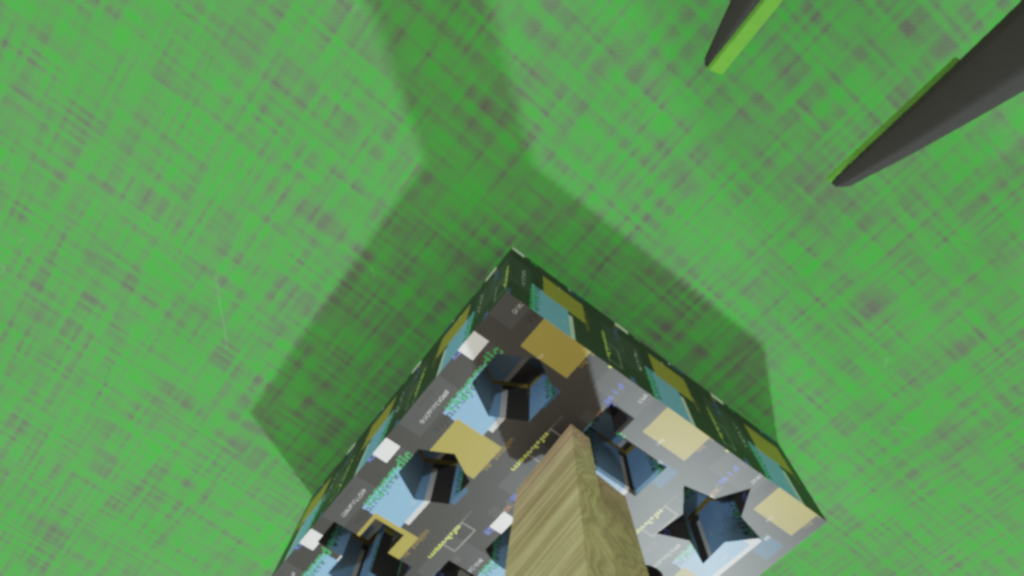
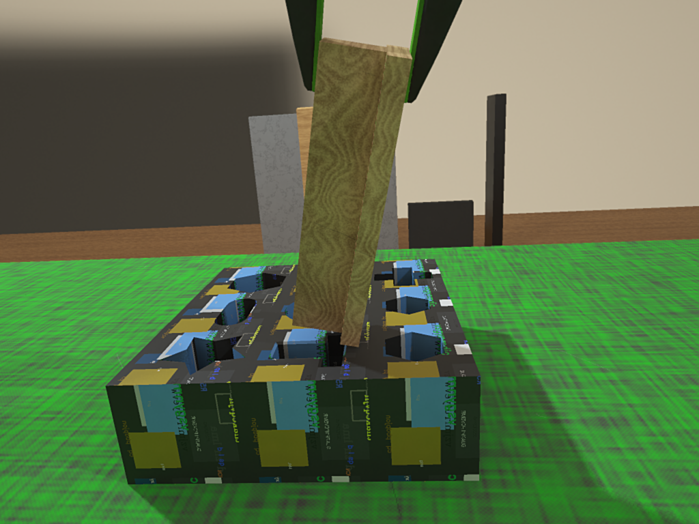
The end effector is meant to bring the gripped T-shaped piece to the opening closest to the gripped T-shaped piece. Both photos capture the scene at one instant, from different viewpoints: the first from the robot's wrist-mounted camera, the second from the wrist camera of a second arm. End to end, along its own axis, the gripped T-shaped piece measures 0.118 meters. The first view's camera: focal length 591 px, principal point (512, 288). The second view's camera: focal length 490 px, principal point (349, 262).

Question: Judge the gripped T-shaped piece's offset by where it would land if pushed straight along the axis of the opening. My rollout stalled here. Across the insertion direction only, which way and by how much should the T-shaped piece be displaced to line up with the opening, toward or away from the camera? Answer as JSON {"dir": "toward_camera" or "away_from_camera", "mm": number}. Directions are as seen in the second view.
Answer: {"dir": "toward_camera", "mm": 12}
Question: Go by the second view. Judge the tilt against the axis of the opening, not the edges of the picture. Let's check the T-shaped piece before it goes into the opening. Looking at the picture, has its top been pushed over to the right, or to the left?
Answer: Right
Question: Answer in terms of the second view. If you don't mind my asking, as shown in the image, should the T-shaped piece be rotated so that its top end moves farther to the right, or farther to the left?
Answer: Its top end should move 9.8° farther to the left.
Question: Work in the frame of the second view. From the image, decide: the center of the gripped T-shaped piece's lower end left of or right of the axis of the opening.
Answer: Right
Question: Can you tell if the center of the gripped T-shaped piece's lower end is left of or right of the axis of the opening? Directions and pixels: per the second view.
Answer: Right
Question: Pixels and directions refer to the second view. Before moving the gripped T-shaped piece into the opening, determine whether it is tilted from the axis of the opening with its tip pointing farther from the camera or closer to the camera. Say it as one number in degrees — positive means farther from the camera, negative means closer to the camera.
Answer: 14.8
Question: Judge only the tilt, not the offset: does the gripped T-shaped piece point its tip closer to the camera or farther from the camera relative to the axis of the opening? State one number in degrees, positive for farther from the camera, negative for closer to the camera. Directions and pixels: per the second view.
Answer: 14.8
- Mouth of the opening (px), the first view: (616, 458)
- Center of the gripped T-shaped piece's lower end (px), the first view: (578, 484)
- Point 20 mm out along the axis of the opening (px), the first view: (623, 497)
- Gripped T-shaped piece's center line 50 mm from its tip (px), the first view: (586, 559)
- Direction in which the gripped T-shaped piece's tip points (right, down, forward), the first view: [0.07, -0.07, 1.00]
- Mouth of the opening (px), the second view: (308, 349)
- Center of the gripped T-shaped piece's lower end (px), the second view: (327, 320)
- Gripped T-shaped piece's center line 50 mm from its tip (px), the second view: (341, 223)
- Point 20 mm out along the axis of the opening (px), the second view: (304, 306)
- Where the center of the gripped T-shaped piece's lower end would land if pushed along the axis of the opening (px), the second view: (328, 335)
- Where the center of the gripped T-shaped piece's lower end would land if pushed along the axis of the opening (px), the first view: (576, 470)
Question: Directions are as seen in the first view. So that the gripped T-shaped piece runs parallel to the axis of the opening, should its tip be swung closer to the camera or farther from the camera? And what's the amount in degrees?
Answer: Closer, 17.7°
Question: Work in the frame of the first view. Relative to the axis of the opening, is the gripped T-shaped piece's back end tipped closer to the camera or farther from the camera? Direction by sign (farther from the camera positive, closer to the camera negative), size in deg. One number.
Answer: -17.7
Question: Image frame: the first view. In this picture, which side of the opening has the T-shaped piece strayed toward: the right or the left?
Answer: It has strayed toward the left.
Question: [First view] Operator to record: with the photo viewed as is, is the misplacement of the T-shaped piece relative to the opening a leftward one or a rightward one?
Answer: Leftward
